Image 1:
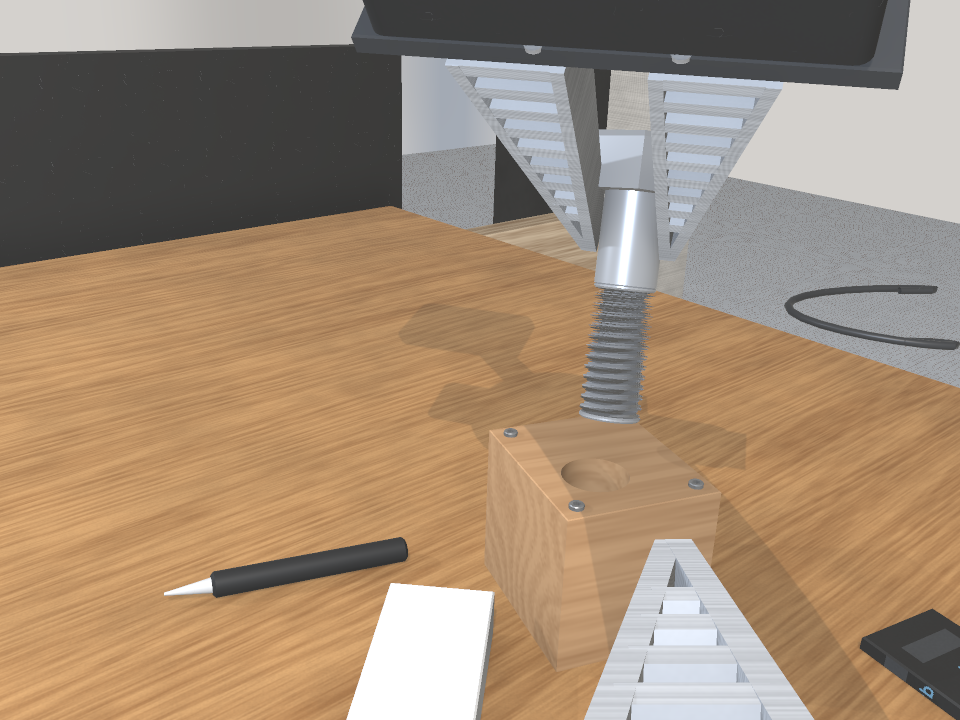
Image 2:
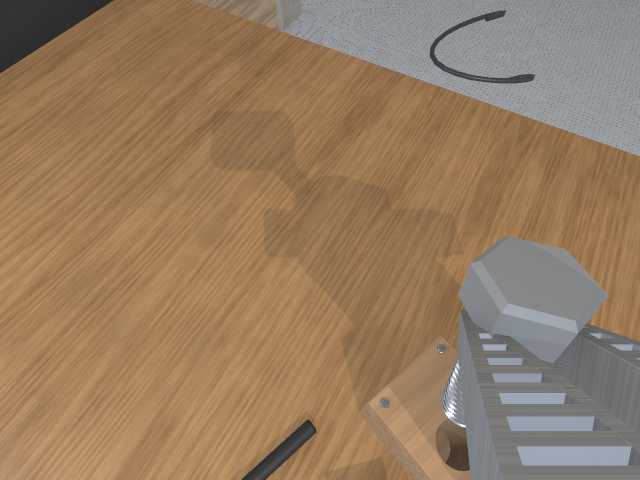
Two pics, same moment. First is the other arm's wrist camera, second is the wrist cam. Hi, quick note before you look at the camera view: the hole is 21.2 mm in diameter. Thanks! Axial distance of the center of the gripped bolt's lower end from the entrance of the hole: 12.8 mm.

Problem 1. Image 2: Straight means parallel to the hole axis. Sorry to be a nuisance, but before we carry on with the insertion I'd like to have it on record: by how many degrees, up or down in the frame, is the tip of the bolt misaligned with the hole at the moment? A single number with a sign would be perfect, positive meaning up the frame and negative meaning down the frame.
-17°

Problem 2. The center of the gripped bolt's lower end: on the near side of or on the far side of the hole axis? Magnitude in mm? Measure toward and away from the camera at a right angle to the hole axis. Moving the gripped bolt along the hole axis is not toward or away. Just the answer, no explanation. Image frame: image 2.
2.7 mm to the far side

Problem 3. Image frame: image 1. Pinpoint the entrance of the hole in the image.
(595, 474)

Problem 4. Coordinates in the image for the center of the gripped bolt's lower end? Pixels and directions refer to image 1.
(608, 418)

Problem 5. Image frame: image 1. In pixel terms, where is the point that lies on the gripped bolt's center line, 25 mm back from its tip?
(618, 339)

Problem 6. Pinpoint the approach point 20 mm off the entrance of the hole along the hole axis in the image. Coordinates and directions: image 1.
(600, 416)

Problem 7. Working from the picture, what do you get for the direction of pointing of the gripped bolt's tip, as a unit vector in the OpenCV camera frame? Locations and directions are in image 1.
[-0.11, 0.99, 0.10]

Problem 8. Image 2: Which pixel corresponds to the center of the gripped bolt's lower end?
(462, 405)

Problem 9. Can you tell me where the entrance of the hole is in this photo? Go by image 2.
(459, 443)

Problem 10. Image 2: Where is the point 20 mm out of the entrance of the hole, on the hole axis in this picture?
(474, 442)

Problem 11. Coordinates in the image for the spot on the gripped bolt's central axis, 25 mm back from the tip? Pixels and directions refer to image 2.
(478, 379)

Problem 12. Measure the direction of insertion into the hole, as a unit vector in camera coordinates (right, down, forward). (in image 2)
[0.01, 0.50, 0.87]

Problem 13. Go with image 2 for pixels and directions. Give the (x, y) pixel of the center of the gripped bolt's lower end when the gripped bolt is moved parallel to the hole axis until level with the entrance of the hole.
(453, 408)

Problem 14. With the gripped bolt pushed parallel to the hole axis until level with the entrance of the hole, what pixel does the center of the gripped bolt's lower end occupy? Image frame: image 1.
(605, 454)

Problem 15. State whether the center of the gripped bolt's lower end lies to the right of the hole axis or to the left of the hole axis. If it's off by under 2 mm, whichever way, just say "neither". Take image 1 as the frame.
Right

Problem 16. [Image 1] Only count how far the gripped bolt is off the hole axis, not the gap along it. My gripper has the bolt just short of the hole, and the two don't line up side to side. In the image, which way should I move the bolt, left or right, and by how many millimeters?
Left, 2.6 mm
